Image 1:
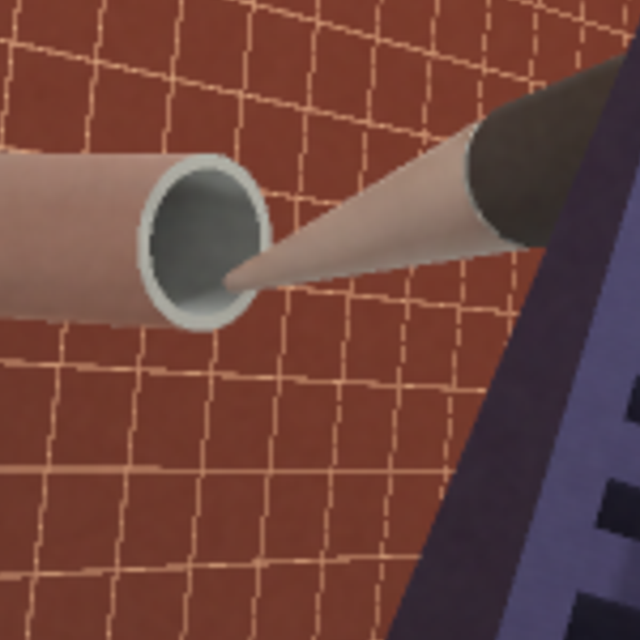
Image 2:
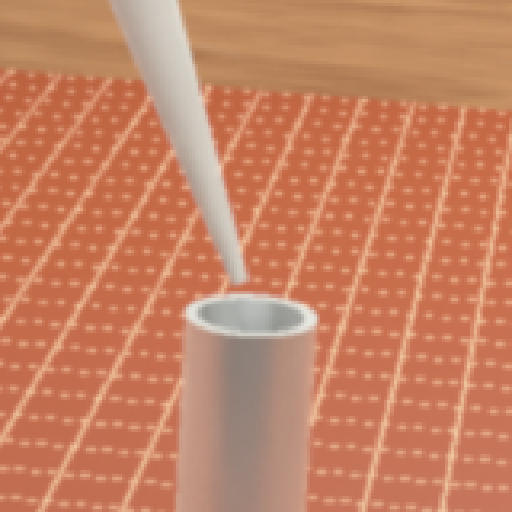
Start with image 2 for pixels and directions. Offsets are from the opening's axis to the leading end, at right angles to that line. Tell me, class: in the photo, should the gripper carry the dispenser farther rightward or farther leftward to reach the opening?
It should carry it farther rightward.

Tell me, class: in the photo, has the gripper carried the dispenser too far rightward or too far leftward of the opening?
It has carried it too far leftward.

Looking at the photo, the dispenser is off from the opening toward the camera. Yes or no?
Yes

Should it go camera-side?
No.

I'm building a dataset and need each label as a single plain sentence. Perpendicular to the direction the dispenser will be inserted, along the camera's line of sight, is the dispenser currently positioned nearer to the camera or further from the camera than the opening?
It is positioned nearer to the camera.

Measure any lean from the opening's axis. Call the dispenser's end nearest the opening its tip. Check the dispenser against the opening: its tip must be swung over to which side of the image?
Left

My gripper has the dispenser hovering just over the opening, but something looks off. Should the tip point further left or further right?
Further left.

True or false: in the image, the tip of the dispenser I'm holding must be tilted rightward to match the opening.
False

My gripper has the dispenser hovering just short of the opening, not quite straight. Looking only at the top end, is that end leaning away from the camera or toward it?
Away from the camera.

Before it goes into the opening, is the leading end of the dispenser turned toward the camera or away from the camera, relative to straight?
toward
